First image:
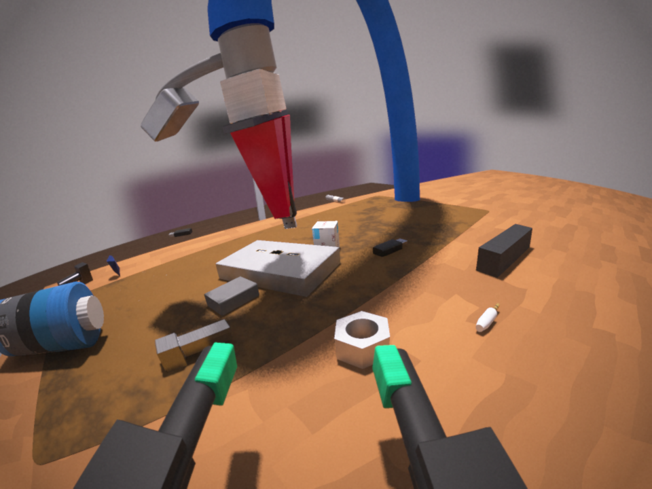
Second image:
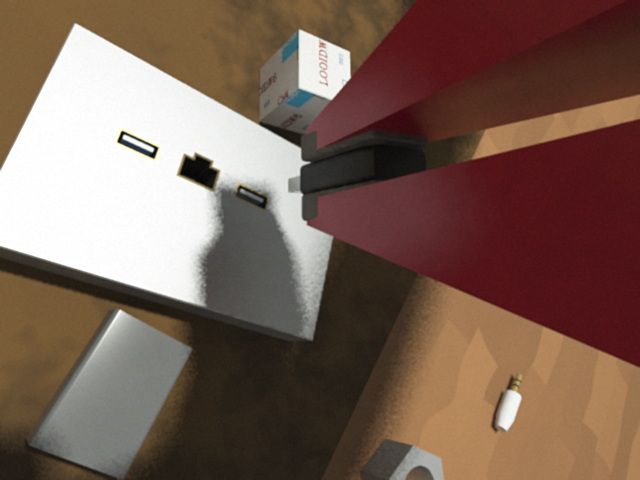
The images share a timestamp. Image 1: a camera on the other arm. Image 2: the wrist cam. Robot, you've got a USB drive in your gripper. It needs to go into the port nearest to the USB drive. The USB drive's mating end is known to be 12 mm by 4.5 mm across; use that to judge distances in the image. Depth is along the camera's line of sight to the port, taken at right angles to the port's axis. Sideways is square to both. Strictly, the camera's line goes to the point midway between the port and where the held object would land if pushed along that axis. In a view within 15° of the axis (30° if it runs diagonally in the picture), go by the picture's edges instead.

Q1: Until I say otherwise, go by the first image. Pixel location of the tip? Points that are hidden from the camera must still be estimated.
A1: [290, 227]

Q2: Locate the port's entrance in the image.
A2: [293, 254]

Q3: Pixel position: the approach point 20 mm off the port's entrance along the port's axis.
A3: [290, 235]

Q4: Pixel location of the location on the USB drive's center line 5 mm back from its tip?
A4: [289, 222]

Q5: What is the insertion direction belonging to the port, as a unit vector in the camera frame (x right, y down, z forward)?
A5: [0.09, 0.93, 0.34]

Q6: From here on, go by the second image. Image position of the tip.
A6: [304, 186]

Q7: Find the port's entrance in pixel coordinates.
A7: [252, 197]

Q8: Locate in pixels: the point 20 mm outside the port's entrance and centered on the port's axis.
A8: [279, 181]

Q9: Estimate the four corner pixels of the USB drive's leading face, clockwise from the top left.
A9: [287, 178], [320, 180], [320, 194], [287, 192]

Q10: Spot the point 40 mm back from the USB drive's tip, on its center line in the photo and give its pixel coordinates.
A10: [386, 167]

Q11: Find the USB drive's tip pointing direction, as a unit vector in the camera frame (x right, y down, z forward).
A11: [-0.52, 0.01, 0.85]

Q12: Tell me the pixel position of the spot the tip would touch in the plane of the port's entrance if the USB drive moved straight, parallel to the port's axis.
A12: [259, 208]

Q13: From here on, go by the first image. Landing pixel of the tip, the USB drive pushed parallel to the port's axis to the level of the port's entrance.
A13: [294, 255]

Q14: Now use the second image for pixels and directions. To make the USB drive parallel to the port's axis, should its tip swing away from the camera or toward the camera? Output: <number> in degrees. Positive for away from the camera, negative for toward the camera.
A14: -8

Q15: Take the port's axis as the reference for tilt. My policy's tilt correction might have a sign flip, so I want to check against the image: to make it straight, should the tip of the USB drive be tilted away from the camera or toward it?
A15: The tip should be tilted toward the camera.

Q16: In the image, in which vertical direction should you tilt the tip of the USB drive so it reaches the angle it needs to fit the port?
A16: Down

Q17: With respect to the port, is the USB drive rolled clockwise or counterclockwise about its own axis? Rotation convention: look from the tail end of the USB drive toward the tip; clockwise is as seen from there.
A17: Counterclockwise

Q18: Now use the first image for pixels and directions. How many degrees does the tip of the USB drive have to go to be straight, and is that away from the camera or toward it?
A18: 8°, toward the camera

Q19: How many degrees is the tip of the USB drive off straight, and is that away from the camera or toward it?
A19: 8°, away from the camera
